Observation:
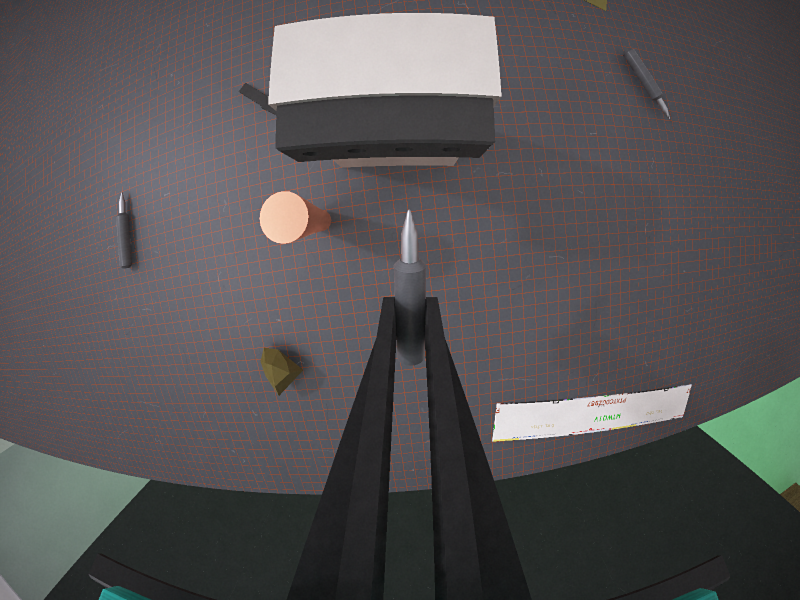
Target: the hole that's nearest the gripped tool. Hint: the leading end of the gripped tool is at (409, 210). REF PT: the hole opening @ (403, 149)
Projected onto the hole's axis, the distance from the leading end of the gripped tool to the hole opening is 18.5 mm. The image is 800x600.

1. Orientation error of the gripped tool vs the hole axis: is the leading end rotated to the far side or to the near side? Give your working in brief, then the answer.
If it were straight, the gripped tool would be seen about 87° from end-on
It's seen about 107° from end-on
Its back end leans 107 - 87 = 20° to the far side, so its leading end points to the near side
So: Near side

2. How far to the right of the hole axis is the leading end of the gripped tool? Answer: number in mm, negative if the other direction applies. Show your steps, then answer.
Leading end at (409, 210), hole at (403, 149)
Gap along the axis ≈ 18.5 mm
Pushed straight in, it lands at (408, 148)
Its miss has a component of 4.6 px right
Scale that way ≈ 3.4 px/mm
Offset = 4.6 / 3.4 = 1.4 mm
So: 1.4

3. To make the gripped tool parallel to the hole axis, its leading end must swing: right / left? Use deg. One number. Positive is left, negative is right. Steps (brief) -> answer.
Leading end at (409, 210)
50 mm back along its center line: (410, 345)
If it were straight, that would be at (410, 372)
The difference has a component of 1.2 px right
At about 2.96 px/mm, that's 1.2 / 2.96 = 0.4 mm
Its back end leans asin(0.4 / 50) = 0° that way
So: 0
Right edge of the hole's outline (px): (413, 149)
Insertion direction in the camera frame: [-0.01, -0.98, -0.19]
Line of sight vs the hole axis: 77°
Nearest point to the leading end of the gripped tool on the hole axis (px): (404, 210)
